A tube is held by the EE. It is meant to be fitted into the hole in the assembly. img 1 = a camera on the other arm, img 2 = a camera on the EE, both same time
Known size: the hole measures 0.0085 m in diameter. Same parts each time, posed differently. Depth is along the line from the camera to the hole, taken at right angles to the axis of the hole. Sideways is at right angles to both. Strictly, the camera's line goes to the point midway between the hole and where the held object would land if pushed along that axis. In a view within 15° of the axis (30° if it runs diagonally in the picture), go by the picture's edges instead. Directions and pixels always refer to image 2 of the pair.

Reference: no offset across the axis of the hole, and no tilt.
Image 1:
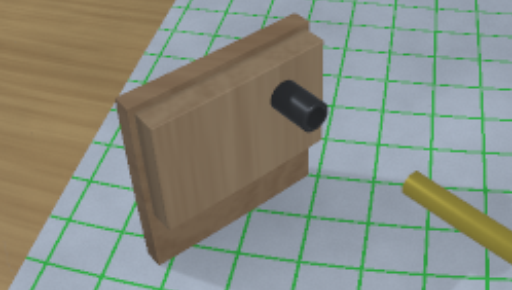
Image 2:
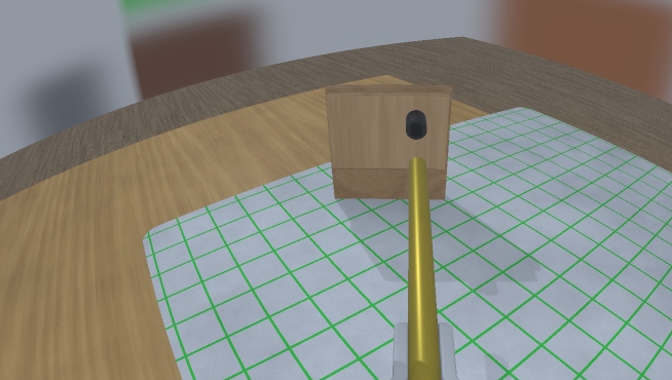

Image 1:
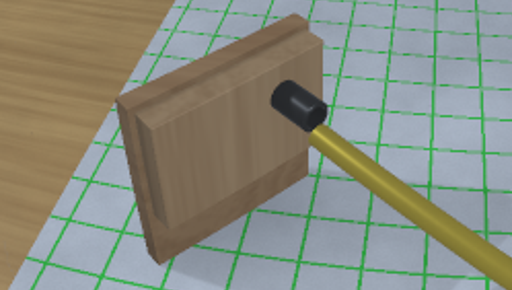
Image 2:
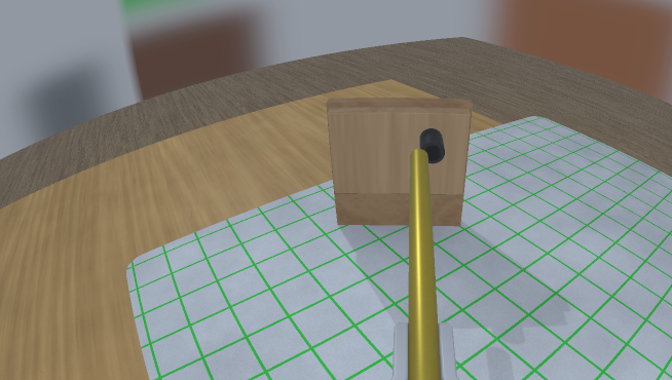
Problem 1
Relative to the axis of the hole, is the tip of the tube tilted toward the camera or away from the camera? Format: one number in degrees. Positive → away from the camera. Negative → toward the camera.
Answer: -3

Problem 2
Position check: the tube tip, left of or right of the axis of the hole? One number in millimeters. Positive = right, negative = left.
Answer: -6.4
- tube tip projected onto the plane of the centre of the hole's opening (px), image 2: [418, 149]

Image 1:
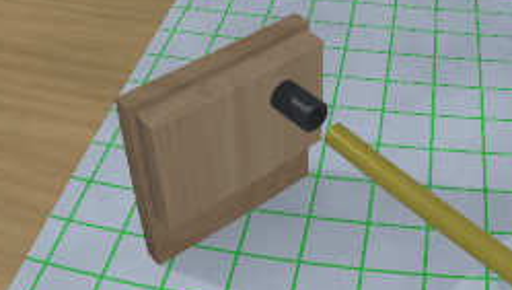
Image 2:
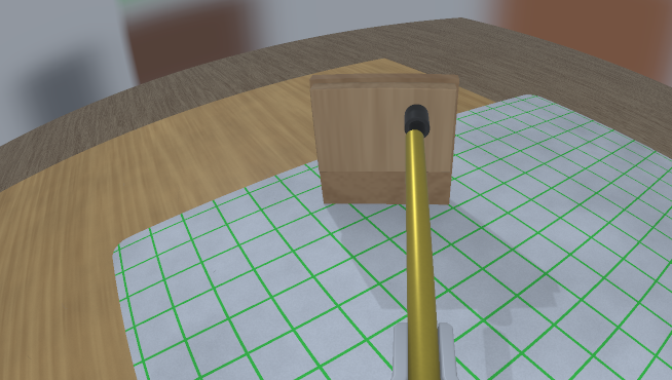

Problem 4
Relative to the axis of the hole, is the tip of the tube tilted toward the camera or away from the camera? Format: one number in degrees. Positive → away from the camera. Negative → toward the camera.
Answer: -6

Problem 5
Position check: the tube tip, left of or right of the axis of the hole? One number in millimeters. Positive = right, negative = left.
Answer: -1.3
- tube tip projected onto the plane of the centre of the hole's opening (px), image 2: [414, 128]

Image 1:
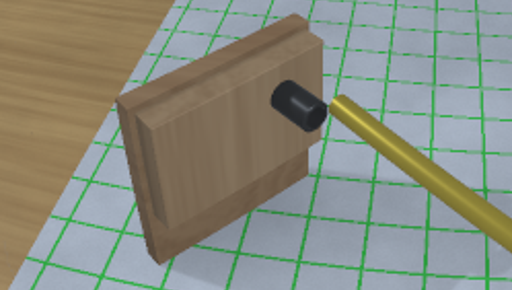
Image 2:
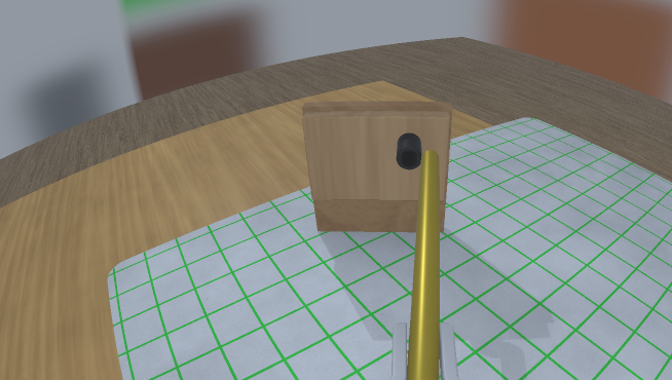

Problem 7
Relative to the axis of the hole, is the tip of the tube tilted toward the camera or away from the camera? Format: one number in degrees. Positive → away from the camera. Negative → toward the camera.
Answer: -2

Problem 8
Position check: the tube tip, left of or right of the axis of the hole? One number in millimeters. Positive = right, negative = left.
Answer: 9.6
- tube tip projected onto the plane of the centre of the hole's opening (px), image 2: [430, 157]

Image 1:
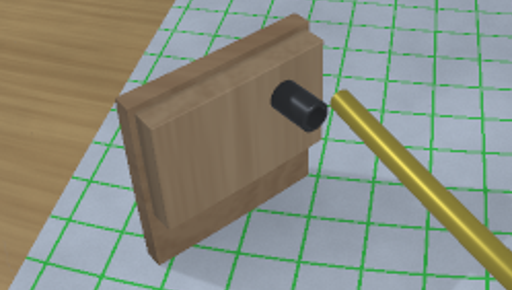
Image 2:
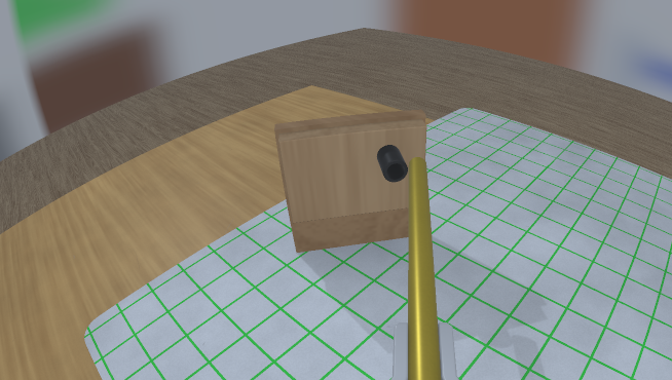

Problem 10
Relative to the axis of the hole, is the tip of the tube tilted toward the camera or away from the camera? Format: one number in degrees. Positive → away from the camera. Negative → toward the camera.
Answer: 7

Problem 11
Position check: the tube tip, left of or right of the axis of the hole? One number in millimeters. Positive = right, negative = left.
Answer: 10.4
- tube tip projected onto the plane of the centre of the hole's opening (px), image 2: [417, 163]
